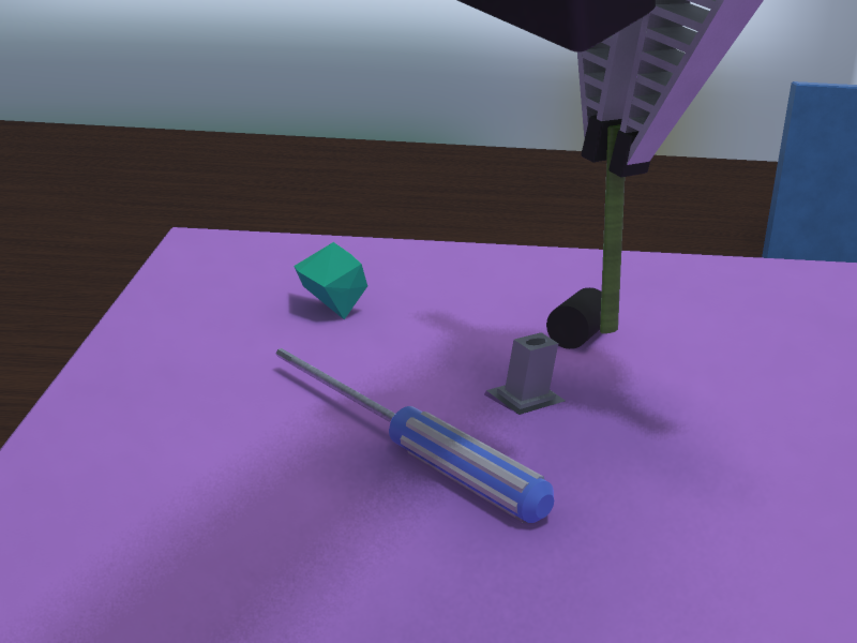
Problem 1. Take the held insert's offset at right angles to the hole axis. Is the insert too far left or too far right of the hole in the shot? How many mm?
Right, 25.9 mm
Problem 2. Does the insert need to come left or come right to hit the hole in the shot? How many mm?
Left, 25.9 mm
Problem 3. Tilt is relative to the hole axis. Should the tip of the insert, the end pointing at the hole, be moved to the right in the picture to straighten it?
No
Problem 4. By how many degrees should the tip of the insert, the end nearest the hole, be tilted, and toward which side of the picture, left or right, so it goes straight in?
9° to the left
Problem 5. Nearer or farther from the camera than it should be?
farther
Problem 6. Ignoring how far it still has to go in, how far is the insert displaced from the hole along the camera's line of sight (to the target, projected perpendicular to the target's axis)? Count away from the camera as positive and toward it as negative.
+13.5 mm
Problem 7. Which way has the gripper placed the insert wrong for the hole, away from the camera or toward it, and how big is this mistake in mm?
Away from the camera, 13.5 mm.
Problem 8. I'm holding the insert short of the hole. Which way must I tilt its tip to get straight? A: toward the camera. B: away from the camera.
B
